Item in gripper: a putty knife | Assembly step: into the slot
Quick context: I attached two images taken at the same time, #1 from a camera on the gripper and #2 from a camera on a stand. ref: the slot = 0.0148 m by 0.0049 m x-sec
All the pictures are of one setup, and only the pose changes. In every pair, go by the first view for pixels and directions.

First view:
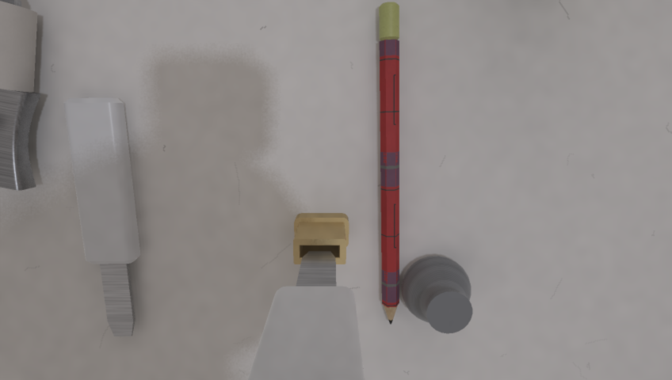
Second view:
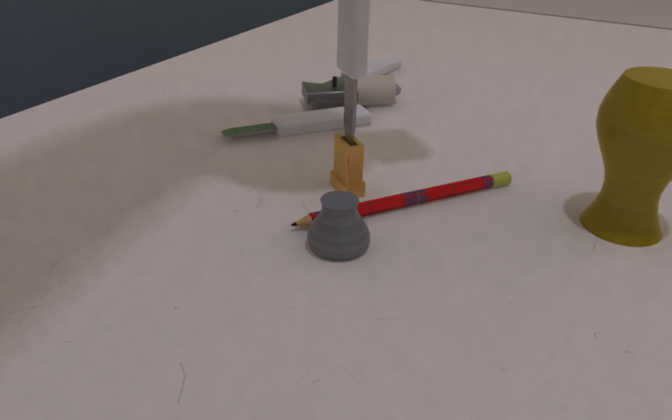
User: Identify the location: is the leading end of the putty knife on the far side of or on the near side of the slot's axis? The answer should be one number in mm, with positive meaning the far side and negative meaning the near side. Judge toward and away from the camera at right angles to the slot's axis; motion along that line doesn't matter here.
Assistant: 0.0
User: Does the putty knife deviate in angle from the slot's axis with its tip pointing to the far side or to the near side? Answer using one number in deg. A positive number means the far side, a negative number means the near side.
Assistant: 0
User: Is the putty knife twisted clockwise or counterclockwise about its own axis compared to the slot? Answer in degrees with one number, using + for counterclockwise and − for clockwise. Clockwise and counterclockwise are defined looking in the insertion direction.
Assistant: 0
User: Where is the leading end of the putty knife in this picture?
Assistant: [319, 252]
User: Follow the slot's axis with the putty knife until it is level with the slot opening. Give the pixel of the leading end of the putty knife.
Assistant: [319, 251]

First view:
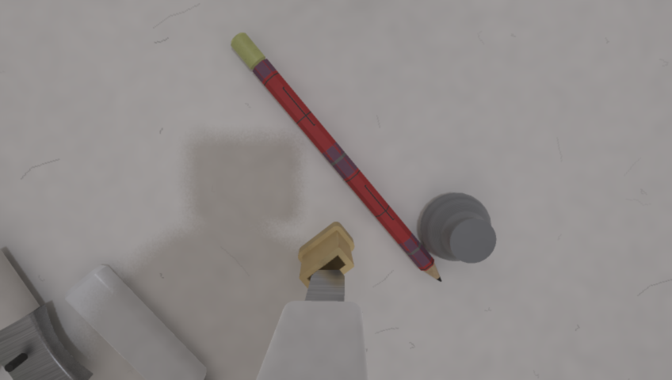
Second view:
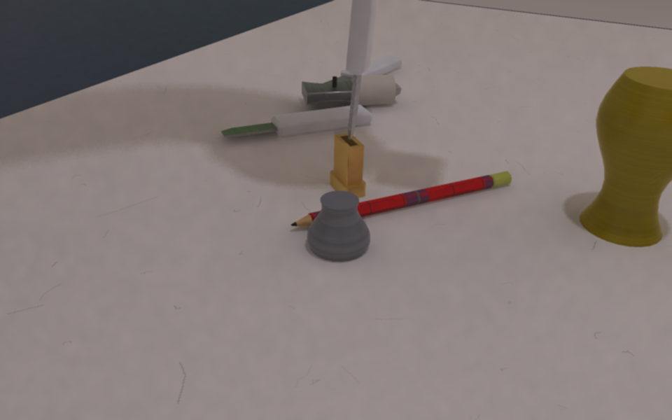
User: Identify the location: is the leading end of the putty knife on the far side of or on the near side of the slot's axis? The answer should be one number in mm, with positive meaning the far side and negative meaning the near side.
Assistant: -1.3
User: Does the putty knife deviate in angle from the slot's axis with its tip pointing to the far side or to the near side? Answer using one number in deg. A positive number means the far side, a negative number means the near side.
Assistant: 3
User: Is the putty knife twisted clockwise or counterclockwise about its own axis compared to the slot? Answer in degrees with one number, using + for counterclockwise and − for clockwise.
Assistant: -38
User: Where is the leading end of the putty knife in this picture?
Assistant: [329, 271]
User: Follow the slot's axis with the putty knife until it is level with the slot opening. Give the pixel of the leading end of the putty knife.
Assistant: [329, 268]

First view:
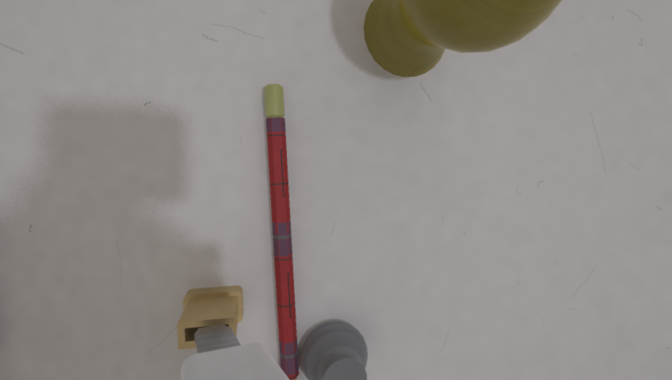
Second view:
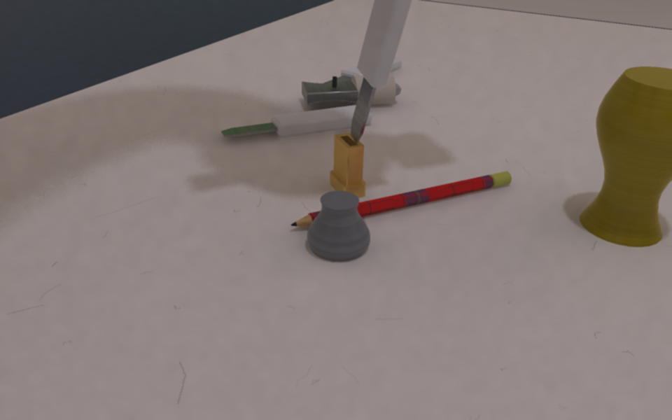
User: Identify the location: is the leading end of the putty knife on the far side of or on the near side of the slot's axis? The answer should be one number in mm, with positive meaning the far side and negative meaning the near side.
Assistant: -2.7
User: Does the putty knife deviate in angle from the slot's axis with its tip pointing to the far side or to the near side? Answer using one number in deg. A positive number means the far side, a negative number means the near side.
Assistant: 10
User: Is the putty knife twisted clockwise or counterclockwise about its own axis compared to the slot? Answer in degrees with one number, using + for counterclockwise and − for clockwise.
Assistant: 0
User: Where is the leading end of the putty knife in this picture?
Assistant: [210, 327]
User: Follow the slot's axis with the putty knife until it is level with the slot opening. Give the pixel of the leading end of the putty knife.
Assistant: [210, 326]

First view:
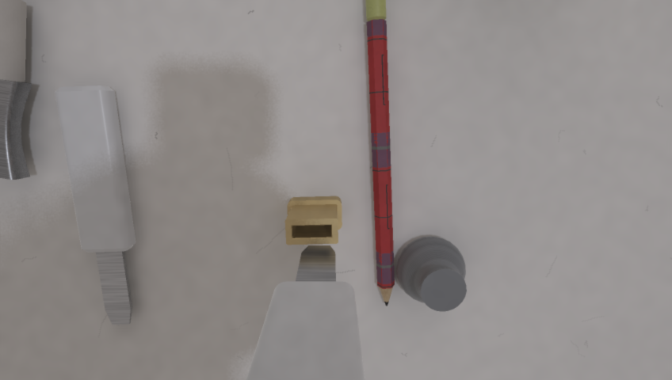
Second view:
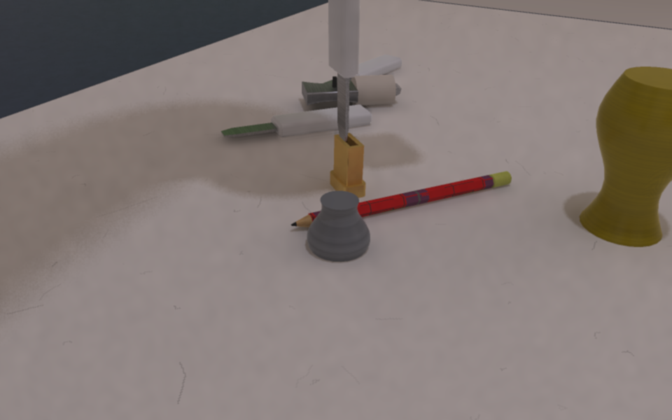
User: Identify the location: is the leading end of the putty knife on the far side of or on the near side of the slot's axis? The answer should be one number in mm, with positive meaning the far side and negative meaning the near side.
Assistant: 4.5
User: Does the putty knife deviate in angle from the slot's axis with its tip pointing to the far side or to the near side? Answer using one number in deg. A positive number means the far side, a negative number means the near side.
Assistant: -1
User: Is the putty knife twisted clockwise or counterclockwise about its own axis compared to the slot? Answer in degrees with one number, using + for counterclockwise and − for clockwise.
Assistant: -2
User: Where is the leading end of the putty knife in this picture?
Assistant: [319, 246]
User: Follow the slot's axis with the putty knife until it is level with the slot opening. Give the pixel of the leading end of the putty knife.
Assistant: [319, 244]
